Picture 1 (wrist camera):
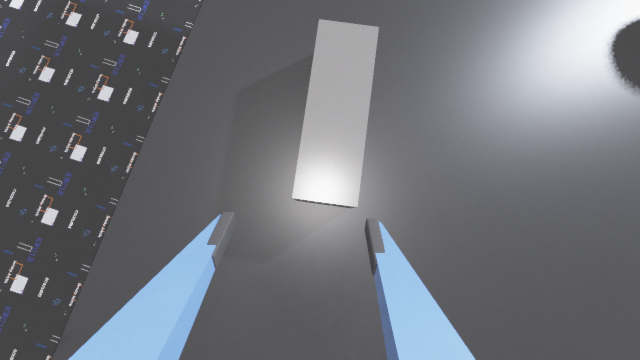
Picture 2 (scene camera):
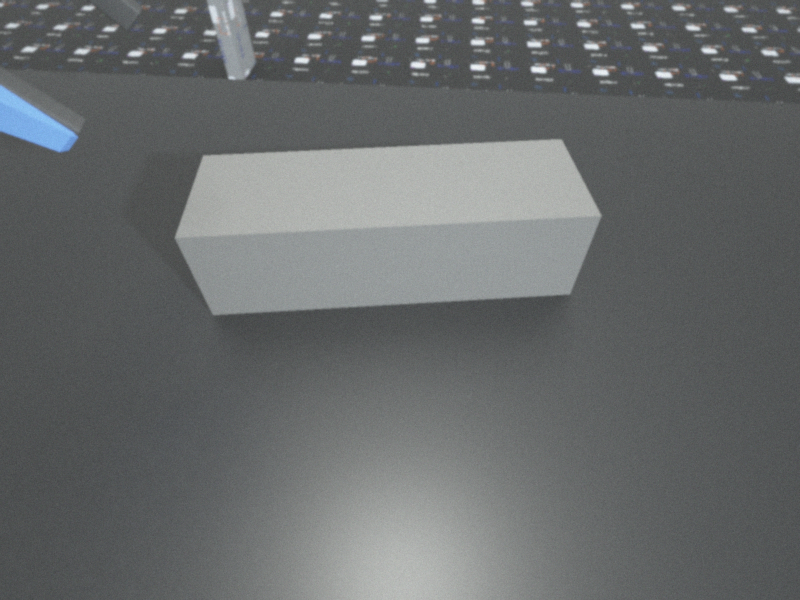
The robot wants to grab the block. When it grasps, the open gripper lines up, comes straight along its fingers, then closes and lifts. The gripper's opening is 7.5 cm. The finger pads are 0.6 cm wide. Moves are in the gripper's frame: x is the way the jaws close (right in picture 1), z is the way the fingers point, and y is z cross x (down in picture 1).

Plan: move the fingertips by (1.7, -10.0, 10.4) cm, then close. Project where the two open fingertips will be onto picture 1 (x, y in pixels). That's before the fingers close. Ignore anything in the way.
(284, 13) and (391, 18)

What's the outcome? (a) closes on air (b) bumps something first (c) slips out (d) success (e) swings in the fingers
a

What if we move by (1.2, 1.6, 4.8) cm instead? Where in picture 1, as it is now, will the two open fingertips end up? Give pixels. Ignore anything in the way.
(272, 193) and (369, 198)

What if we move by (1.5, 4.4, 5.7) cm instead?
(279, 214) and (367, 218)

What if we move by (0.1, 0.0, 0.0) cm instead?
(238, 218) and (367, 224)

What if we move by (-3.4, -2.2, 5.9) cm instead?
(208, 138) and (312, 143)

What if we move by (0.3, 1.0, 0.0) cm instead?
(242, 230) and (367, 236)

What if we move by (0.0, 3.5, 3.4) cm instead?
(254, 223) and (353, 228)

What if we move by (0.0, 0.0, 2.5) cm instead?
(246, 192) and (360, 197)

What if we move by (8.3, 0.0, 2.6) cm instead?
(373, 198) and (486, 203)
